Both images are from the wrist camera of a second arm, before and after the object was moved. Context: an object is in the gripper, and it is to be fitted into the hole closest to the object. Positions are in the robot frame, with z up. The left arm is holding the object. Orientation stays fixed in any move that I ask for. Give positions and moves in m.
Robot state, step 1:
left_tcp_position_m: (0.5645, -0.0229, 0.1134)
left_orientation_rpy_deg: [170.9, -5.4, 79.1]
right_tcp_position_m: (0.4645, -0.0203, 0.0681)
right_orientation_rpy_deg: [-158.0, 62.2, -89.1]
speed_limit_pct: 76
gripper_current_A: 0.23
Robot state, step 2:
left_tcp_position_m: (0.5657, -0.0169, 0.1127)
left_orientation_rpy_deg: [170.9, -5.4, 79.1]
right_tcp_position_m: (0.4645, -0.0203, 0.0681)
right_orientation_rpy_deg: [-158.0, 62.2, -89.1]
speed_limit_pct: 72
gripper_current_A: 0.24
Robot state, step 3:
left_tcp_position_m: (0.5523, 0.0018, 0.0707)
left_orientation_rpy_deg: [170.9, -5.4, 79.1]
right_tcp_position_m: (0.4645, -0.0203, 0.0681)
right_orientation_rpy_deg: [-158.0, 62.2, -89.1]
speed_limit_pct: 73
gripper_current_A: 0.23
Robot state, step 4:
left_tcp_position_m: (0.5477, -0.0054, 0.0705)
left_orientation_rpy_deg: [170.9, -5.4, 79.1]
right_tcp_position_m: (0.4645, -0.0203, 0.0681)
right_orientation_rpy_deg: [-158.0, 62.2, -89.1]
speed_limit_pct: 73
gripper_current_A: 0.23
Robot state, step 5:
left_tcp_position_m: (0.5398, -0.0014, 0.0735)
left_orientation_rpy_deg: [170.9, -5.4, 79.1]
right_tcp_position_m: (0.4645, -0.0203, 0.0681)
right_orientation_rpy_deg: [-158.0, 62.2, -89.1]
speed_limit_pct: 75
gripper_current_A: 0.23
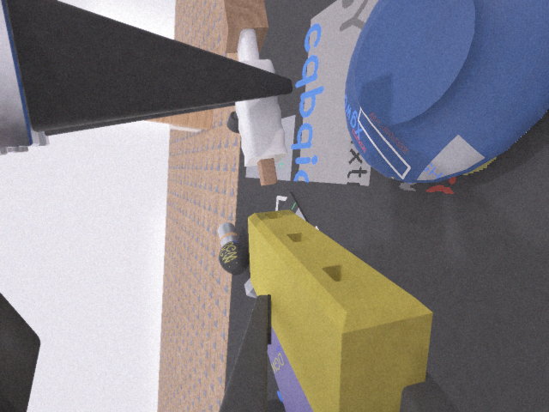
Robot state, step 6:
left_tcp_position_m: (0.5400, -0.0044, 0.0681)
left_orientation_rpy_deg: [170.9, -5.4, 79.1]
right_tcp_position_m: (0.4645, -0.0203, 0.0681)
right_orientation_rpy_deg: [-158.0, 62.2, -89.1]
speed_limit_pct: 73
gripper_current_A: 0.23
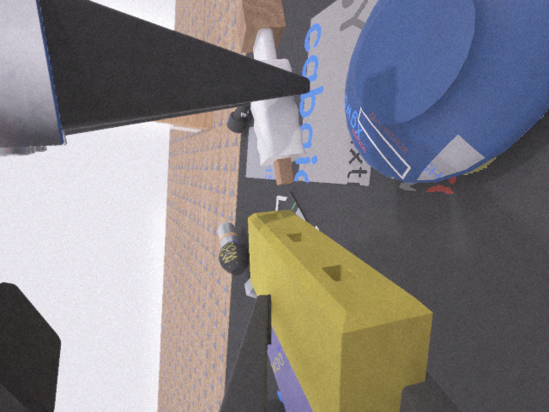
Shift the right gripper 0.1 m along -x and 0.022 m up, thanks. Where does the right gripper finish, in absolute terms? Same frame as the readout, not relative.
(0.3645, -0.0203, 0.0901)
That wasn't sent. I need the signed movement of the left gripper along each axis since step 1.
(-0.0245, 0.0185, -0.0453)
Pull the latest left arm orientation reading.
[170.9, -5.4, 79.1]
